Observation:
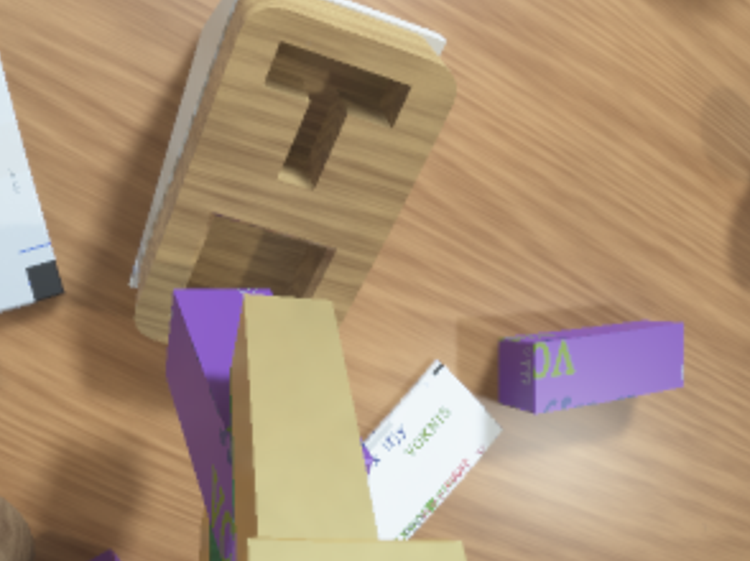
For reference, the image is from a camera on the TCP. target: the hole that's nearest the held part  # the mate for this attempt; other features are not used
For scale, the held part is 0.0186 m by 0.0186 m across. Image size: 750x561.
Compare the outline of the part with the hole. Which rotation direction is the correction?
Clockwise
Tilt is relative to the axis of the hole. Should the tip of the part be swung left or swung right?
It should be swung right.
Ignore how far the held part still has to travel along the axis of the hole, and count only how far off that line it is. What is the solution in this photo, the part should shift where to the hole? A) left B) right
B
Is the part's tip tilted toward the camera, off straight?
No.
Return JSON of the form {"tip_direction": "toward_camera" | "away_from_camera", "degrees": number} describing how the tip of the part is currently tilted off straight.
{"tip_direction": "away_from_camera", "degrees": 9}
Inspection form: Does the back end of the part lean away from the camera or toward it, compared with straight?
The back end leans 9° toward the camera.
